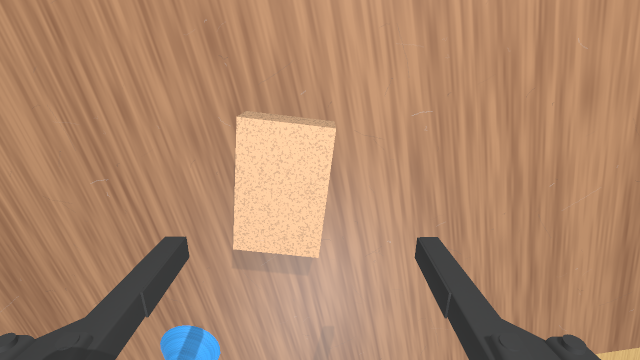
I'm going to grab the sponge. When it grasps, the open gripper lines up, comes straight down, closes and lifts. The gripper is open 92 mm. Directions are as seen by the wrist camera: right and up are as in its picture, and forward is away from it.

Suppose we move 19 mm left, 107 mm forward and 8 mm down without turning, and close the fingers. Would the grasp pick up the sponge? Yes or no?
Yes

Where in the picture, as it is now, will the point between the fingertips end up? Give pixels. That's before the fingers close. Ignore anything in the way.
(284, 226)

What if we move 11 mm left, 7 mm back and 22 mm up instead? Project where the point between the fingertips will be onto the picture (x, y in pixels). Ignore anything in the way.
(272, 193)

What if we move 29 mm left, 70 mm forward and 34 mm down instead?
(261, 276)

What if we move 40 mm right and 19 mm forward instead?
(390, 238)

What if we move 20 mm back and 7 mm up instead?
(298, 237)

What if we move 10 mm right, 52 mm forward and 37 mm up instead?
(325, 162)

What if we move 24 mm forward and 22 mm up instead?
(304, 191)

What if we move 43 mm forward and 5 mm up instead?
(306, 221)
